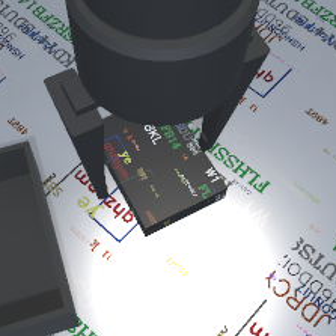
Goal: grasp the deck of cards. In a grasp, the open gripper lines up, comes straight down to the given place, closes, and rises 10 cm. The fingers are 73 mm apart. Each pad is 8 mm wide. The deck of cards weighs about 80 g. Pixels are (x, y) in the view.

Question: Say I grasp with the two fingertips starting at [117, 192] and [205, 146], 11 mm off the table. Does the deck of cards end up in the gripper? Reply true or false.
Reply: true
